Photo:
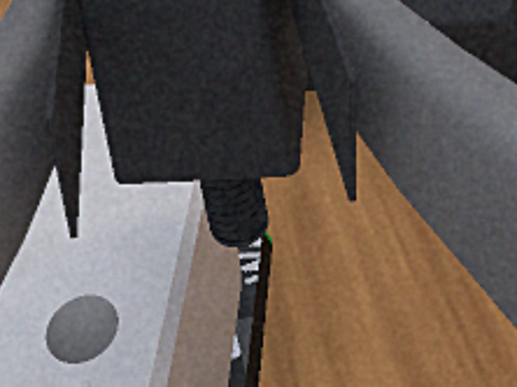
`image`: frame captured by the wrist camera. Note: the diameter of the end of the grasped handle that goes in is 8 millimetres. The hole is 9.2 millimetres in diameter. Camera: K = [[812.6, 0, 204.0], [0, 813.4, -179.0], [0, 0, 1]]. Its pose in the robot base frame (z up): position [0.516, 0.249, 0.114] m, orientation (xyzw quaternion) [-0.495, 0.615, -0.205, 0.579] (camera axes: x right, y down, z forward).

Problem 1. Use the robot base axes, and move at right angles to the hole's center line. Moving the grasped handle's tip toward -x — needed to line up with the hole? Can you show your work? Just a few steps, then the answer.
Move to the right ≈ -22.2 mm, along [0.37, -0.85, -0.38]
Move away from the viewer ≈ -2.8 mm, along [0.93, 0.34, 0.15]
x: -22.2 × 0.37 + -2.8 × 0.93 = -10.8 mm
=> yes

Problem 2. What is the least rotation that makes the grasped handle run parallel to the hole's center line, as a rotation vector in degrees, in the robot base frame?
[5, -5, -2]

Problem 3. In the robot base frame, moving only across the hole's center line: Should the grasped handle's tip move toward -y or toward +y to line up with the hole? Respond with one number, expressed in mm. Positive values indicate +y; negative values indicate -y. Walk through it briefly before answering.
Move to the right ≈ -22.2 mm, along [0.37, -0.85, -0.38]
Move away from the viewer ≈ -2.8 mm, along [0.93, 0.34, 0.15]
y: -22.2 × -0.85 + -2.8 × 0.34 = 17.9 mm
=> 17.9

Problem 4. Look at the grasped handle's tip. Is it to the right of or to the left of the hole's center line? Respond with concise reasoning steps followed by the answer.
Tip at (240, 226), hole at (82, 327)
Gap along the axis ≈ 6.4 mm
Pushed straight in, it lands at (245, 261)
Its miss has a component of 173.0 px to the right
Scale that way ≈ 7.81 px/mm
Offset = 173.0 / 7.81 = 22.2 mm
=> right

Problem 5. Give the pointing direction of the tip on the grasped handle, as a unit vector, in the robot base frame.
[-0.09, 0.33, -0.94]

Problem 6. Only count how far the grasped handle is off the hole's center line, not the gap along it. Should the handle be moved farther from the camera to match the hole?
No

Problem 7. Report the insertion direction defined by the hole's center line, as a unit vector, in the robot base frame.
[0.00, 0.41, -0.91]

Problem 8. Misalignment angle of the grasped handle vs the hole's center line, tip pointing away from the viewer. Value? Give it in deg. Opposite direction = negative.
-7

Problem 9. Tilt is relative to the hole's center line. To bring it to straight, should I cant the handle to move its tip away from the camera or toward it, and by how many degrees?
Tip away from the camera, 7°

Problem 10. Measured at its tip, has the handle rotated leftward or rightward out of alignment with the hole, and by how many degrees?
Rightward, 2°
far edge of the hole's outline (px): (79, 296)
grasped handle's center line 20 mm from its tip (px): (211, 94)
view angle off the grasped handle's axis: 49 deg
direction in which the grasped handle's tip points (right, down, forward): [0.19, 0.95, 0.25]
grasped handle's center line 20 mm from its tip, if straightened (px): (222, 103)
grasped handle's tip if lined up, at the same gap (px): (73, 291)
